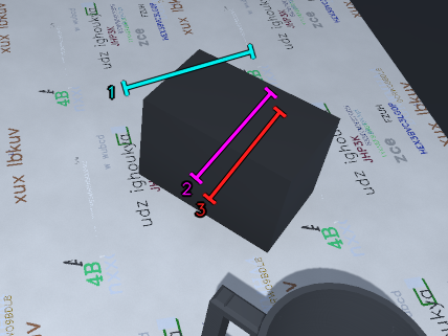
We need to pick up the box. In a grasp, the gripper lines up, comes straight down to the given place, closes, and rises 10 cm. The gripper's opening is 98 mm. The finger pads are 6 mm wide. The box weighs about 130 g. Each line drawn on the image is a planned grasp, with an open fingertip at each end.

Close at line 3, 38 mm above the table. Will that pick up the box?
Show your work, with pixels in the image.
Open fingertips: [209, 198] and [279, 111]
Way in: clear.
The fingers overlap it by 38 mm from their tips.
Width at the pads: 65 mm
Once gripped, the pads press on it head-on.
Weight: about 130 g
Center of mass: [232, 148], 11 mm horizontally from the middle of where it's gripped
The pads can hold that.
Answer: Yes
